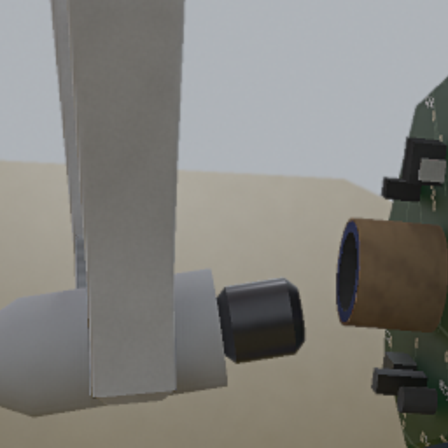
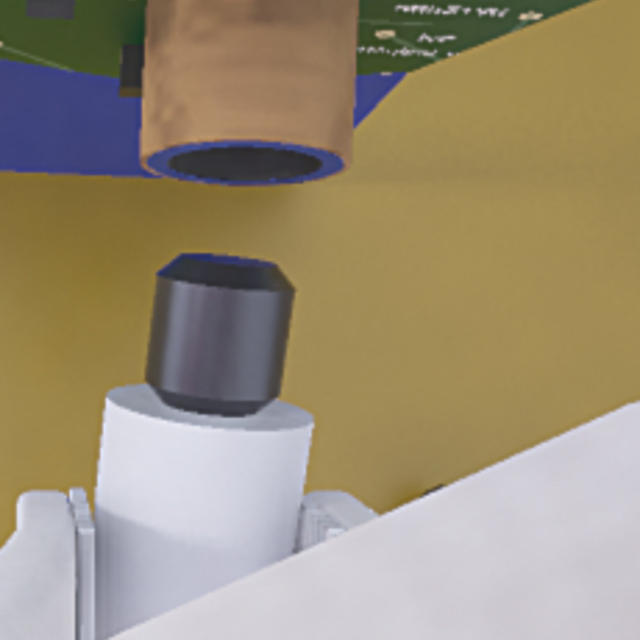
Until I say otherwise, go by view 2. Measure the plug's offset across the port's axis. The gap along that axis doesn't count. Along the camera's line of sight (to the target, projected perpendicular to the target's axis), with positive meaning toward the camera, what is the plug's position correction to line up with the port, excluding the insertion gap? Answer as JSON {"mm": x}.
{"mm": 7.9}
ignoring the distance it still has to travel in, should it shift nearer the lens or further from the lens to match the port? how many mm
nearer the lens, 7.9 mm
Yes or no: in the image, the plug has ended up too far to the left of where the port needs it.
Yes
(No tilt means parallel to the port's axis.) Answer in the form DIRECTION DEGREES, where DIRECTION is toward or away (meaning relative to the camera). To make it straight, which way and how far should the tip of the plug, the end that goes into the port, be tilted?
away 14
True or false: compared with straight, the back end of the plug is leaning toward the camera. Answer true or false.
false
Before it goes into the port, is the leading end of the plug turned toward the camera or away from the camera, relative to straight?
toward
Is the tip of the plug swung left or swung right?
It's swung right.
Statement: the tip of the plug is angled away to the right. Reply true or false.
true
